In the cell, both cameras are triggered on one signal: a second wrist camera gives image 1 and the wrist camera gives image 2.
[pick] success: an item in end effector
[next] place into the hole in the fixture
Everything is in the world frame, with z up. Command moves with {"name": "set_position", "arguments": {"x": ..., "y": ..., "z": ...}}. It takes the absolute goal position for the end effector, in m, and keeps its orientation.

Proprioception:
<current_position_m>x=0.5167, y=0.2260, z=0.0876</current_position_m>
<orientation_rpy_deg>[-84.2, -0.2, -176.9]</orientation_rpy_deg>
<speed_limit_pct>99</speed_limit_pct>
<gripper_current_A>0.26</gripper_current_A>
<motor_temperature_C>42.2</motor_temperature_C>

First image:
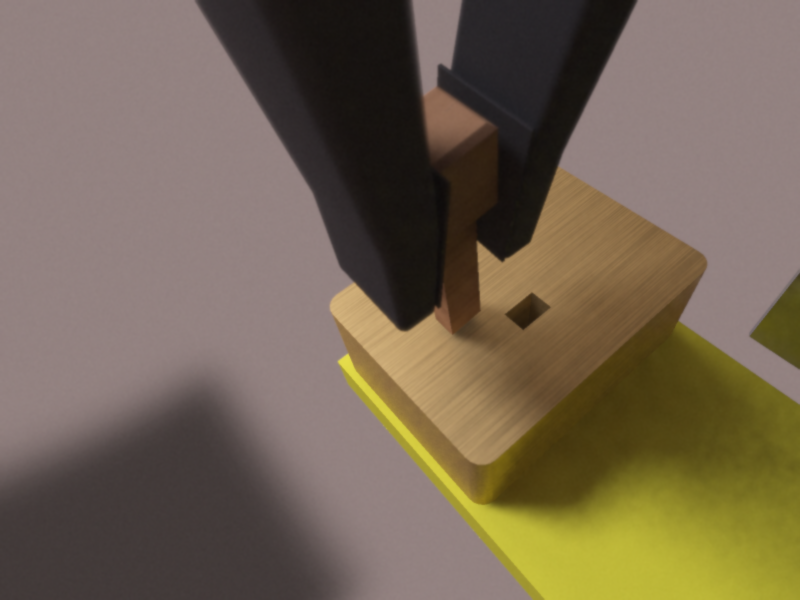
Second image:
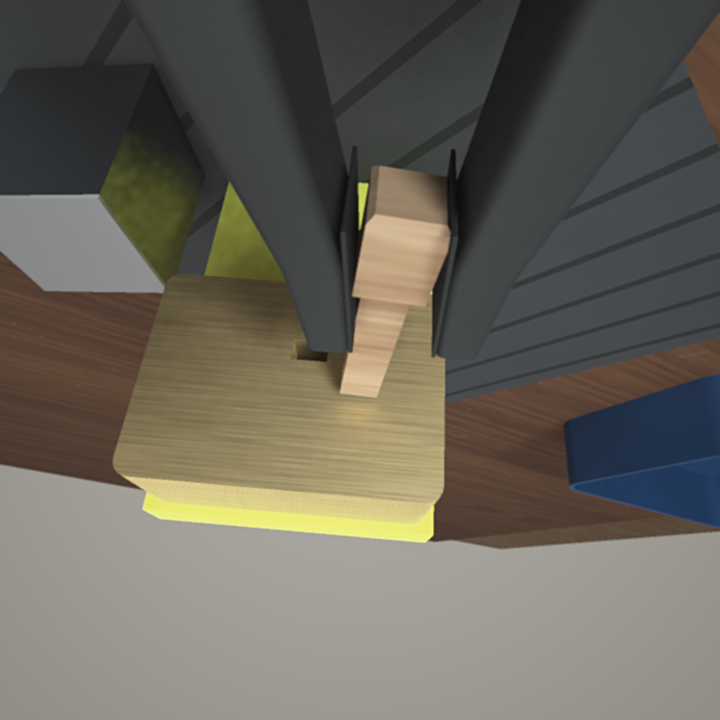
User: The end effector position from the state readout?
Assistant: x=0.5167, y=0.2260, z=0.0876
